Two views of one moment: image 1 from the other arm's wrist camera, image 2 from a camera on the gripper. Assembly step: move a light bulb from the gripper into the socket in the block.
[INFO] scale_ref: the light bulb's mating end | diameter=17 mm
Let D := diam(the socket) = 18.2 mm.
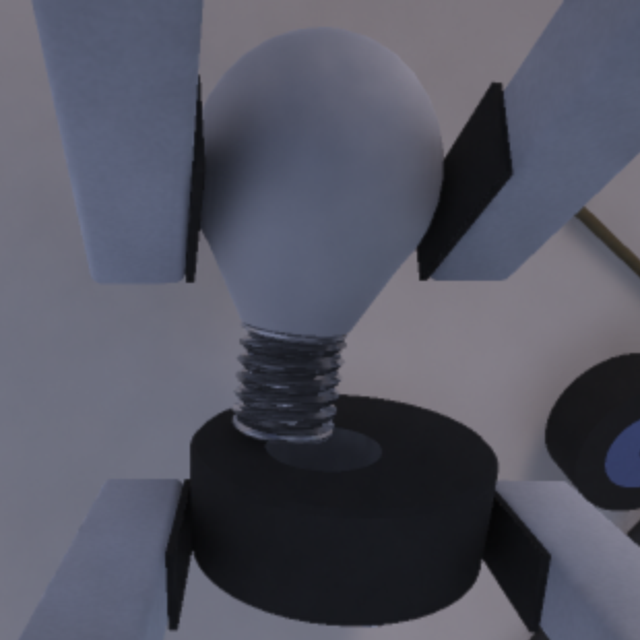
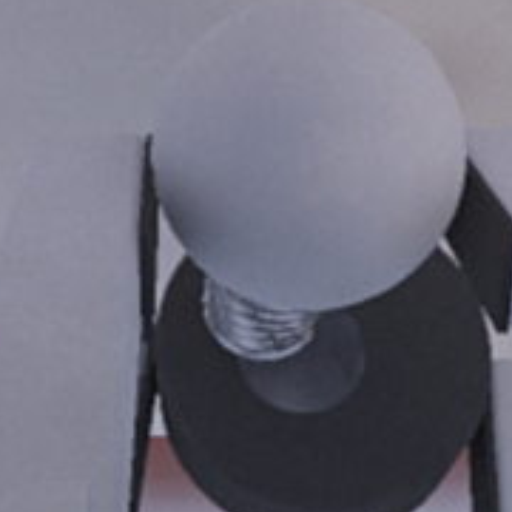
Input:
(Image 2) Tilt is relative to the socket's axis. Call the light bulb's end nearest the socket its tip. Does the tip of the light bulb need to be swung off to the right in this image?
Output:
Yes.
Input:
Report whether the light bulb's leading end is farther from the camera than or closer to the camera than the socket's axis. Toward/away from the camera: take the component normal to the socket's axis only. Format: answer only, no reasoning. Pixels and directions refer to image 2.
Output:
Farther
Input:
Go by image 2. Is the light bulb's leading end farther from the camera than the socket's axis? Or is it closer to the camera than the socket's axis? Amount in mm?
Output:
4.7 mm farther
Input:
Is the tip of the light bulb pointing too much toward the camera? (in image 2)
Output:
Yes
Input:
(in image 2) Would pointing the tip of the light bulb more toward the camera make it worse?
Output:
Yes
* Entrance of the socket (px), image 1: (323, 447)
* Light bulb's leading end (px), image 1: (282, 428)
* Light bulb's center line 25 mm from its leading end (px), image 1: (302, 270)
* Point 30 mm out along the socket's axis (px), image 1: (336, 248)
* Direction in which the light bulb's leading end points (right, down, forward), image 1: [-0.10, 0.91, 0.39]
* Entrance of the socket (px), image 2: (301, 350)
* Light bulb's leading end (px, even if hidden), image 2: (259, 309)
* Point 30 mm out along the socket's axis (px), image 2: (322, 249)
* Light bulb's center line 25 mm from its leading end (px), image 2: (287, 215)
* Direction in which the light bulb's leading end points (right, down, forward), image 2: [-0.12, 0.60, 0.79]
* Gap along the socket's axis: 1.0 mm
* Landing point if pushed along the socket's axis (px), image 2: (259, 312)
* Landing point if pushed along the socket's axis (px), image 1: (281, 434)
